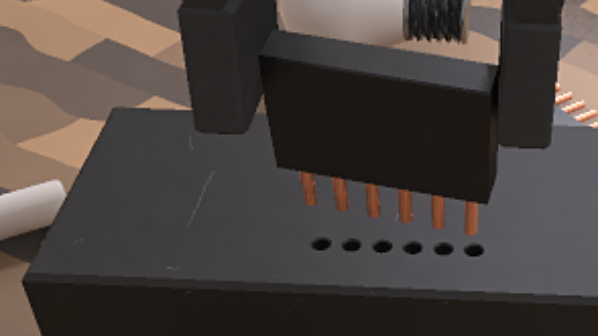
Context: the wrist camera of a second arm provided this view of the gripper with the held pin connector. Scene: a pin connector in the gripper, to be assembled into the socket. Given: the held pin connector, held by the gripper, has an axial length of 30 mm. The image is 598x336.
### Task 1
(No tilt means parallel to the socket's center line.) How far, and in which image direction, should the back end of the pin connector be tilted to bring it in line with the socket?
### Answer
2° to the right
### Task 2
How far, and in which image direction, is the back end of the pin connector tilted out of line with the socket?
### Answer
2° to the left
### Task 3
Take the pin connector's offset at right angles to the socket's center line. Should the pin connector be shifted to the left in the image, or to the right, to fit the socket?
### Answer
It should be shifted to the right.
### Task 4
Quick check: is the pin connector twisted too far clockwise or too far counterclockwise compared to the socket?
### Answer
clockwise
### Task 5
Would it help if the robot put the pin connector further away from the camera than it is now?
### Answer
Yes
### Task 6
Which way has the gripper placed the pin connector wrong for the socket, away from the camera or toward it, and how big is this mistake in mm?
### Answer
Toward the camera, 6.7 mm.
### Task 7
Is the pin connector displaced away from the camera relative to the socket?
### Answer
No
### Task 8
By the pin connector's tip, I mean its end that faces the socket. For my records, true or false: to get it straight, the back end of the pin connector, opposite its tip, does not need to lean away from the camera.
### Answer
False
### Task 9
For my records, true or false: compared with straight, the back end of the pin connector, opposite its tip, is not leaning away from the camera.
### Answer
True
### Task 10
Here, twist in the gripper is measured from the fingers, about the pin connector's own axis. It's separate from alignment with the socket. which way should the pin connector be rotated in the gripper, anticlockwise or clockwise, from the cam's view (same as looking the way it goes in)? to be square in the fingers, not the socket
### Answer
anticlockwise
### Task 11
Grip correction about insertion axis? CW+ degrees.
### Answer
-11°
